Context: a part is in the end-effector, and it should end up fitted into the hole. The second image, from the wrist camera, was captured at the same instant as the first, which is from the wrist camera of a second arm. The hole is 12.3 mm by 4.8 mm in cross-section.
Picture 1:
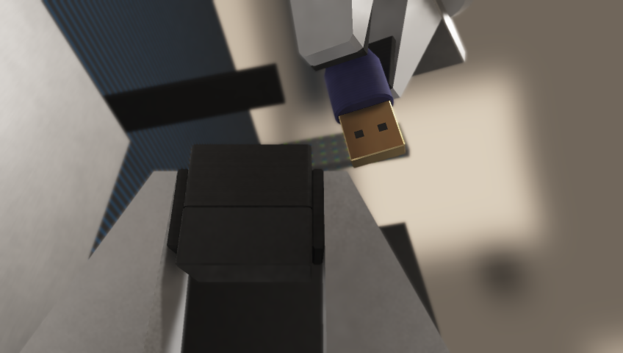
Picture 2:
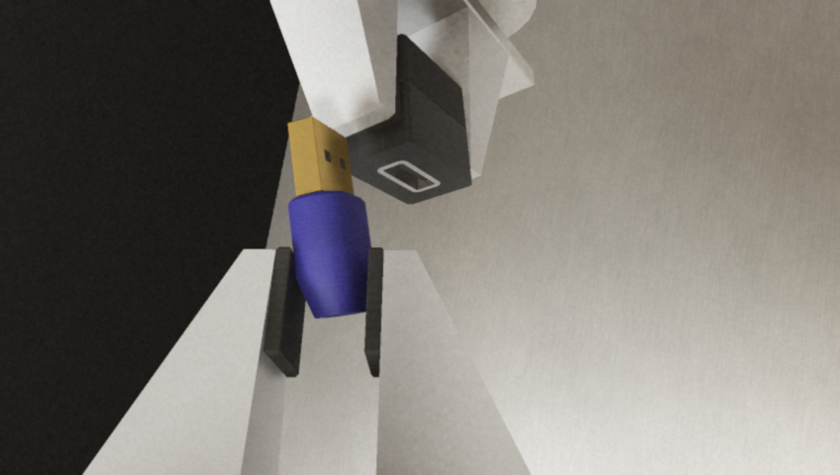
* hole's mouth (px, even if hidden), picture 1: (256, 162)
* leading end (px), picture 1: (378, 157)
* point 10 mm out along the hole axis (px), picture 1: (258, 123)
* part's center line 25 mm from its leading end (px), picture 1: (351, 69)
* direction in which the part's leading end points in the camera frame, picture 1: [0.19, 0.88, -0.43]
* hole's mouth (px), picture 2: (409, 177)
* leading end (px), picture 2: (318, 130)
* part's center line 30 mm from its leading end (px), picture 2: (341, 313)
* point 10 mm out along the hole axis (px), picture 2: (412, 223)
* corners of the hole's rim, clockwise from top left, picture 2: (382, 170), (402, 162), (435, 183), (416, 190)
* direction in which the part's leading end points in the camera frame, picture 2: [-0.15, -0.98, 0.16]
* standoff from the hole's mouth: 1.3 mm
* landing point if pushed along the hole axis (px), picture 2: (318, 122)
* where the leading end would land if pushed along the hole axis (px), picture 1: (379, 162)
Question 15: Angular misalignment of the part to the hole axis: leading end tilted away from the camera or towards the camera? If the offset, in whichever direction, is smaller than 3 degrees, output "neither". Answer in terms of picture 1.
neither
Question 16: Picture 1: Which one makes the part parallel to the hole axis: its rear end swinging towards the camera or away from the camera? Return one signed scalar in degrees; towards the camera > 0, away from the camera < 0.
1.3
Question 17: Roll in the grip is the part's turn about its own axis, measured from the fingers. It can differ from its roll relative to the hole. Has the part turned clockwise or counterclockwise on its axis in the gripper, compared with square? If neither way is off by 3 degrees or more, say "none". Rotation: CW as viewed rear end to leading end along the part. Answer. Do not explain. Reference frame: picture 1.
counterclockwise
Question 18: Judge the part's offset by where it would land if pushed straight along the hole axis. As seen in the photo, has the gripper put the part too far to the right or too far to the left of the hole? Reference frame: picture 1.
It has put it too far to the right.
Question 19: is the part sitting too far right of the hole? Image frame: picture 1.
yes
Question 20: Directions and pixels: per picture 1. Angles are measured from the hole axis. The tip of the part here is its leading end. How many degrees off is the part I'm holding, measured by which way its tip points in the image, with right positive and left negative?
11.2°
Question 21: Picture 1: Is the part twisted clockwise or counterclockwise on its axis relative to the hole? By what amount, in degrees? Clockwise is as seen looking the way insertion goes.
clockwise, 14.0 degrees
